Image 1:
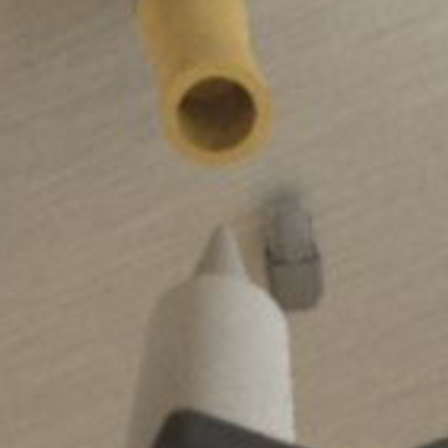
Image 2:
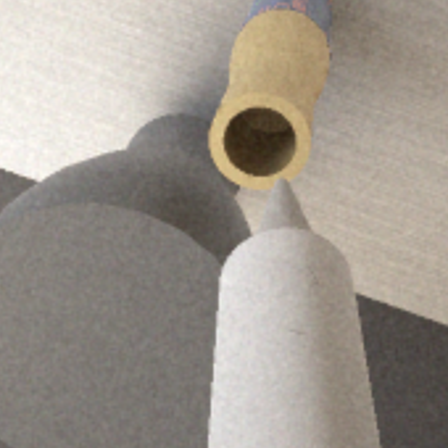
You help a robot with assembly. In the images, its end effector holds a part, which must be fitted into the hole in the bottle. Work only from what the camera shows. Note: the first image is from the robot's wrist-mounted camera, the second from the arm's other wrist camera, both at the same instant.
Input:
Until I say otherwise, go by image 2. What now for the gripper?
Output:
Swing the part's back end 5° left and 5° to the near side, pivoting on its tip. Move the part 4.4 mm left and 3.8 mm to the far side. Then slide it straight in.
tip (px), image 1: (222, 231)
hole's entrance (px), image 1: (216, 114)
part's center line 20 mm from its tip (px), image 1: (217, 314)
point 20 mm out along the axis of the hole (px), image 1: (231, 169)
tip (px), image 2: (281, 184)
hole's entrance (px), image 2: (259, 142)
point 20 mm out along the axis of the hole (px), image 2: (248, 187)
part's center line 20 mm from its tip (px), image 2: (285, 265)
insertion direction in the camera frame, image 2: [0.05, -0.33, 0.94]
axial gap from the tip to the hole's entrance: 26.2 mm
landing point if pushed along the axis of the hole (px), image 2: (291, 125)
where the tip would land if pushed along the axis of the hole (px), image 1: (204, 150)

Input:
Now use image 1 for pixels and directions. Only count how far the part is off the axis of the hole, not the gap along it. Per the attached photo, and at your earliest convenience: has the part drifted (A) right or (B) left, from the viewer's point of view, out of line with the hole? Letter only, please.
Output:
B

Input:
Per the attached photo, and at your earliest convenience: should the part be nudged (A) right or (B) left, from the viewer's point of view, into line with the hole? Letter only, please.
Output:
A
